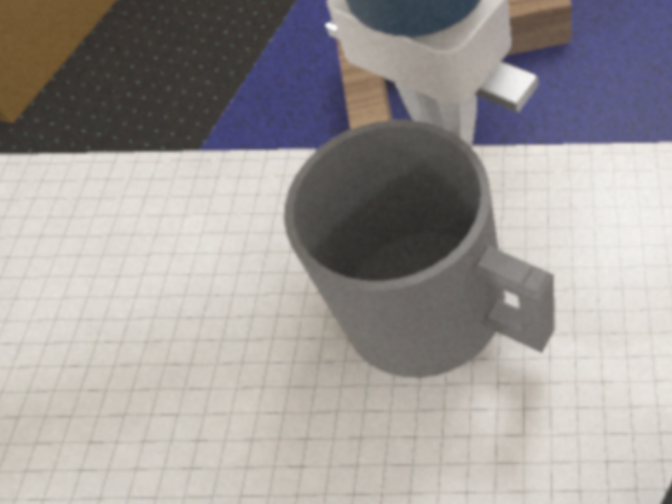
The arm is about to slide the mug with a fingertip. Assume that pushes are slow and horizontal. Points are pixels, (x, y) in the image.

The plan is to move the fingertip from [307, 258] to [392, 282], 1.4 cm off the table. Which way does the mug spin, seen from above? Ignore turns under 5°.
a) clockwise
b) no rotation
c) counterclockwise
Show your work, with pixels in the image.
In the image, it goes mostly right.
The center of mass is at [422, 268]. Projected to the push's height, it's at [430, 291].
The push's line passes through the center of mass.
Pushing right, through the center of mass, slides it with almost no turn.
Answer: b
